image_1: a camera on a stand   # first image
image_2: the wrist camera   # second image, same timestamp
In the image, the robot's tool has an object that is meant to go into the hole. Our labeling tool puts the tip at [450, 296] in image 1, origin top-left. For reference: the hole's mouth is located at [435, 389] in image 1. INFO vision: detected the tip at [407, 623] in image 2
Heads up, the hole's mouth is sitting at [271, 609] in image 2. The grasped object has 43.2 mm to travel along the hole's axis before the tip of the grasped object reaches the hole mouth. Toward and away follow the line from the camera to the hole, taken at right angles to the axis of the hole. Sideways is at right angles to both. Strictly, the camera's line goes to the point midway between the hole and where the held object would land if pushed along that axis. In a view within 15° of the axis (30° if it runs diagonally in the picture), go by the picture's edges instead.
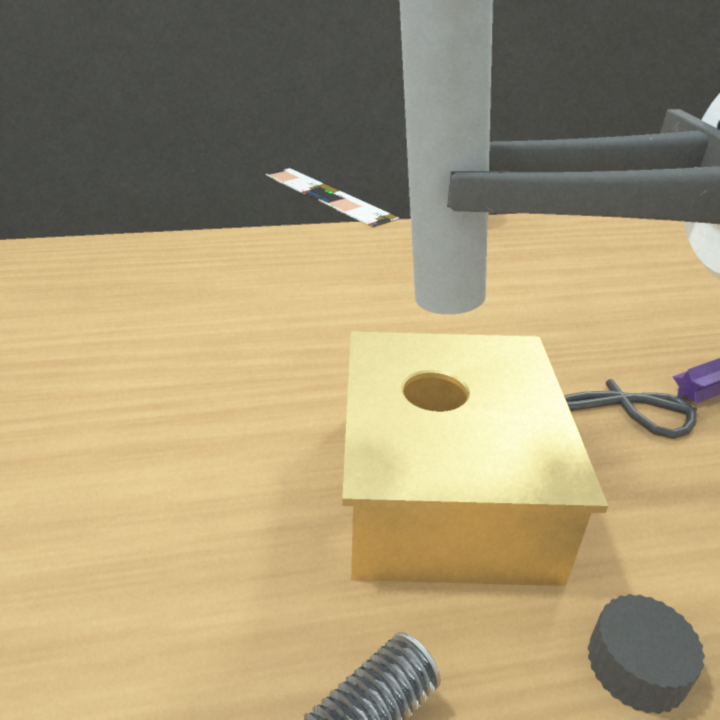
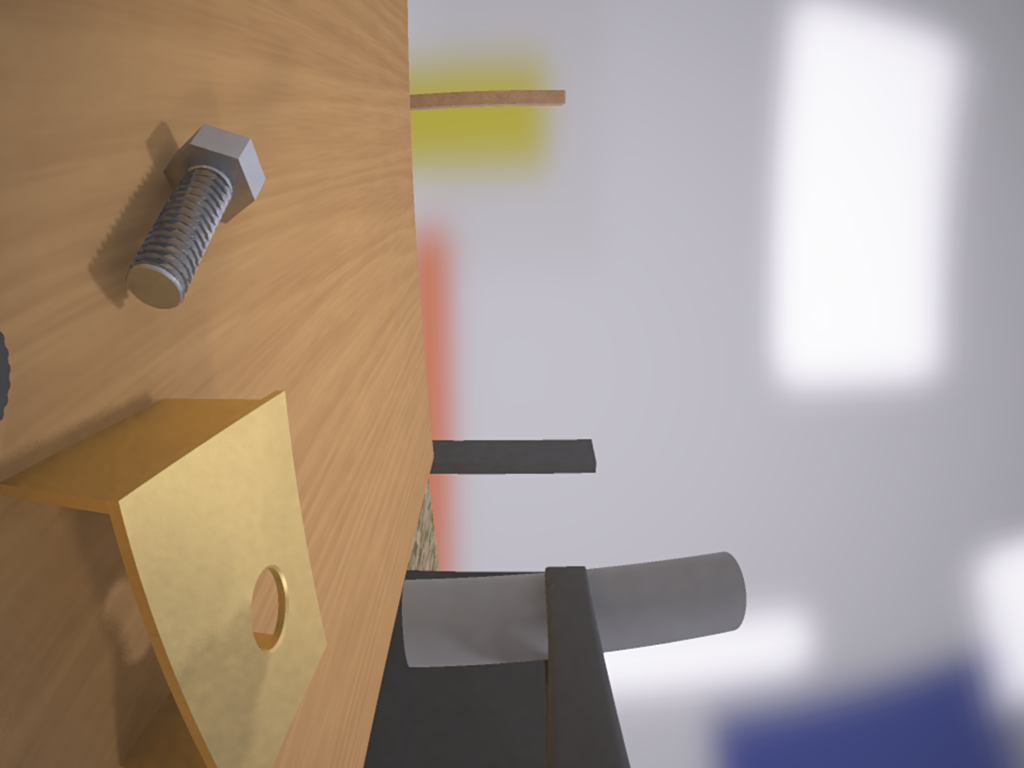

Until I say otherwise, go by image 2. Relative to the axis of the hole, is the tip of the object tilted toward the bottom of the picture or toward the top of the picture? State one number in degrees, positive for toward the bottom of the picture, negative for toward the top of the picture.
4
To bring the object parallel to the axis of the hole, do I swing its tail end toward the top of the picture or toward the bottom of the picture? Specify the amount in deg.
Down, 4 degrees
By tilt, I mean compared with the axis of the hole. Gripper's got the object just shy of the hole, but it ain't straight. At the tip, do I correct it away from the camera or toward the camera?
Away
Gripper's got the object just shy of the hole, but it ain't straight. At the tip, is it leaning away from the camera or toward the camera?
Toward
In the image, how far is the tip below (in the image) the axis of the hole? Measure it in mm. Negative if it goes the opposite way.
0.7
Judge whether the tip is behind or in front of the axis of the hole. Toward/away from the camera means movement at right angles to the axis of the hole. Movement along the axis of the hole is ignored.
In front
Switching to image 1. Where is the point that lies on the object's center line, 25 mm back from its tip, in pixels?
[449, 232]
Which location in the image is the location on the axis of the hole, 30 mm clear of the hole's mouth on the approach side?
[442, 326]
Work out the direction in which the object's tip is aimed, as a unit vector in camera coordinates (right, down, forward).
[0.10, 0.82, 0.57]
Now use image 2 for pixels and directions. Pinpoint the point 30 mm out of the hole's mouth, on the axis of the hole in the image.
[364, 618]
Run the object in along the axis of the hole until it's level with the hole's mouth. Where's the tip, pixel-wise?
[269, 611]
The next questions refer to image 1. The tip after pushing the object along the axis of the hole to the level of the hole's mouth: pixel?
[438, 390]
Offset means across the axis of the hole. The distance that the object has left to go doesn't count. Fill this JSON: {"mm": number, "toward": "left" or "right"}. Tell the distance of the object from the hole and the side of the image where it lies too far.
{"mm": 1.3, "toward": "right"}
